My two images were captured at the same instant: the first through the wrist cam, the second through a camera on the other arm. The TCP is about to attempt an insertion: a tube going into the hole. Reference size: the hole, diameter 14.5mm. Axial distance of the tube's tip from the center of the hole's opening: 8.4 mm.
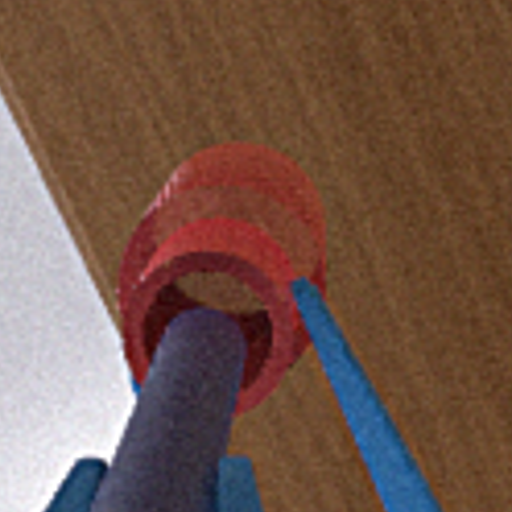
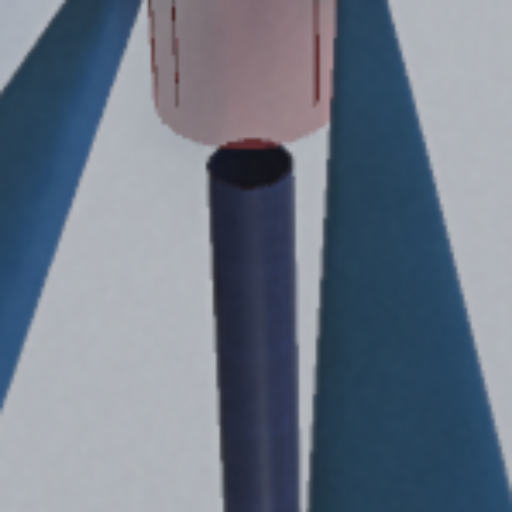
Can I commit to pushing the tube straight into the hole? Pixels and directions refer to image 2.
Yes. It's lined up and straight, so push it straight in.
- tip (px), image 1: (203, 349)
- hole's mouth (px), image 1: (207, 336)
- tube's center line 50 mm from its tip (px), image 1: (171, 454)
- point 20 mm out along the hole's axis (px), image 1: (197, 369)
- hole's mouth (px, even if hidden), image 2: (248, 95)
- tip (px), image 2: (250, 163)
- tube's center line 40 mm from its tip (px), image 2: (260, 454)
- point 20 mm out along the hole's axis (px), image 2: (253, 253)
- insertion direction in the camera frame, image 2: [0.00, -0.89, -0.46]
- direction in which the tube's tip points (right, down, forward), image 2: [0.00, -0.89, -0.46]
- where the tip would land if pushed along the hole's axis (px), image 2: (248, 95)
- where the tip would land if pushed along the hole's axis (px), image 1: (207, 336)
